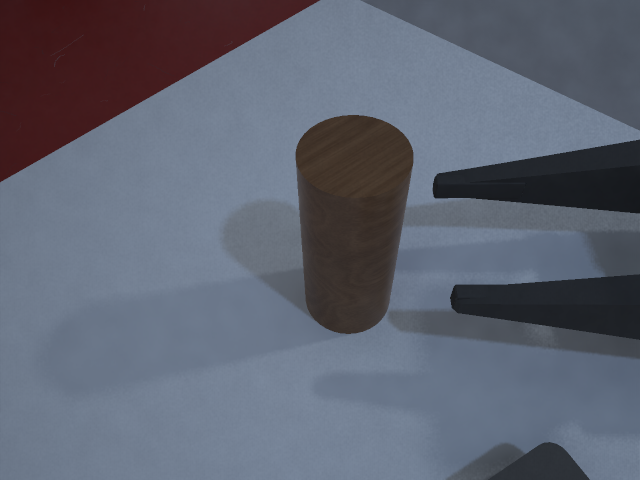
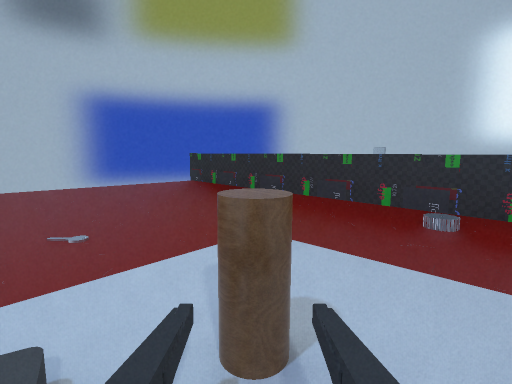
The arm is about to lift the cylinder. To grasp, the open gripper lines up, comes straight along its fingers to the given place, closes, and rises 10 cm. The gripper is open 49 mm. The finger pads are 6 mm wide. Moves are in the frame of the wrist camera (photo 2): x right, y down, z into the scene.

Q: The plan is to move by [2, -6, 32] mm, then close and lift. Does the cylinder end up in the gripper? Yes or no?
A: Yes

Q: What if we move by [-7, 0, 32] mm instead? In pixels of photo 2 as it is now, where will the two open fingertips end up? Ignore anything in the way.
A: [193, 287] and [287, 287]
